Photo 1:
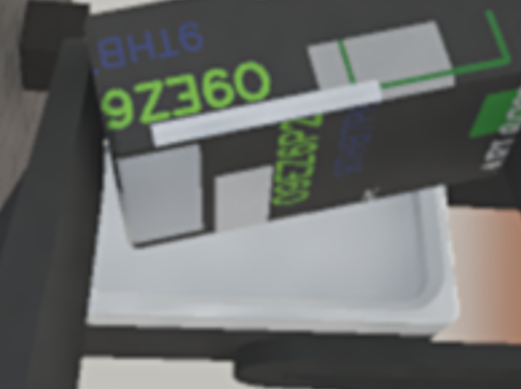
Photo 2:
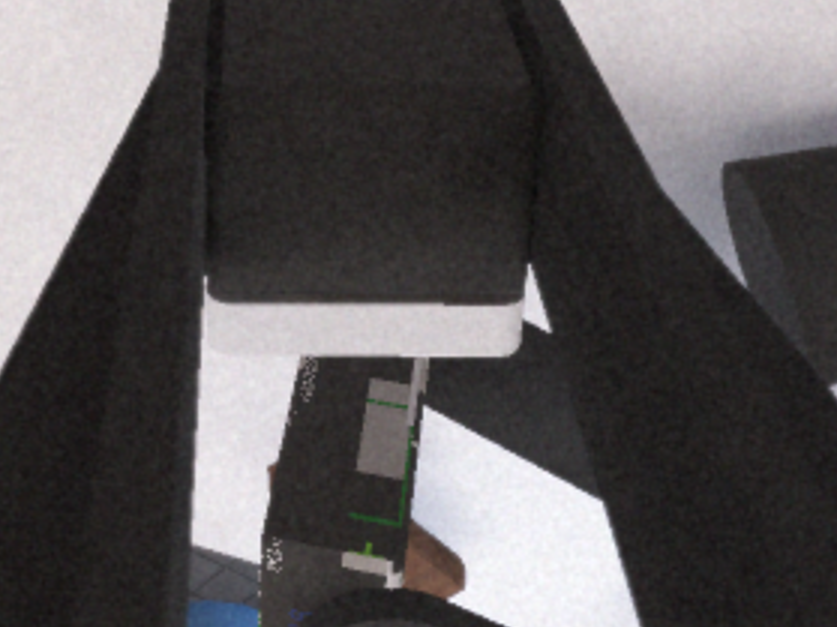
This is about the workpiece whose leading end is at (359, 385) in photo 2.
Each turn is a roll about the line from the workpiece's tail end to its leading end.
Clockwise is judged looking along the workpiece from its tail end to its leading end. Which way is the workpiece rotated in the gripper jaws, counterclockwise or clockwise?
Counterclockwise
